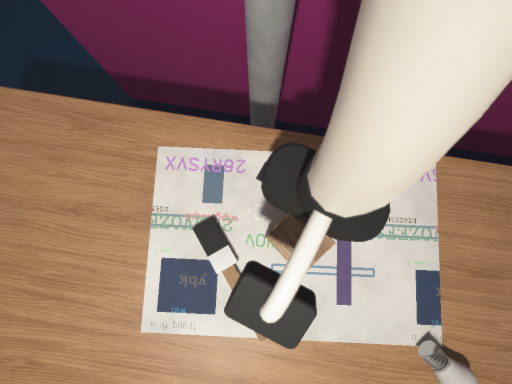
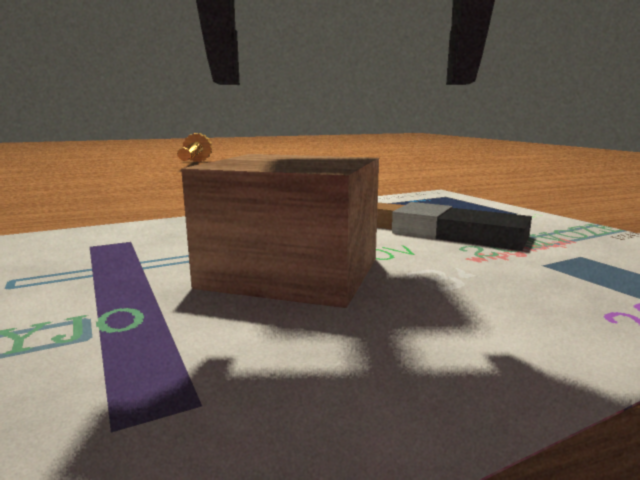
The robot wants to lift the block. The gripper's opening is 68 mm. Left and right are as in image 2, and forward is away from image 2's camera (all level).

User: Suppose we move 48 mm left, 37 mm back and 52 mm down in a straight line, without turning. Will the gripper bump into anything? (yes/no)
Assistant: no
